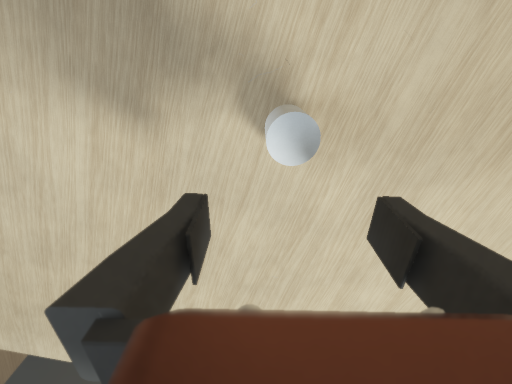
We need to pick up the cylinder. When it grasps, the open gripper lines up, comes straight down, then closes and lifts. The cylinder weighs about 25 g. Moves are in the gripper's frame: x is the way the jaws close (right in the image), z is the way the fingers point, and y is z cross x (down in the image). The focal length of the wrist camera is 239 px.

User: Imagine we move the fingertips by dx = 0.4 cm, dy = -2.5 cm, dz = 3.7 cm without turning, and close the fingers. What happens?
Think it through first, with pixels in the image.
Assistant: Open fingertips: [225, 143] and [361, 144]
Their height above the table: 3.8 cm
Way in: clear.
Between the pads: nothing. They close 0.3 cm short of it.
Answer: The fingers miss it, and close on air.

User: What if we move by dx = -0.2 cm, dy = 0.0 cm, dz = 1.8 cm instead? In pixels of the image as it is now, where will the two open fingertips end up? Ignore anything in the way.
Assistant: [211, 198] and [352, 200]

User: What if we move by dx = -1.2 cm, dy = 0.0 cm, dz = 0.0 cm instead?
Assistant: [184, 215] and [345, 217]

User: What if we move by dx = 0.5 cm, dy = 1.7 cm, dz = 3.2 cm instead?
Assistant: [229, 212] and [352, 214]

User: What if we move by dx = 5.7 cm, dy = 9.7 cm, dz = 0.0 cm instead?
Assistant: [308, 342] and [425, 344]
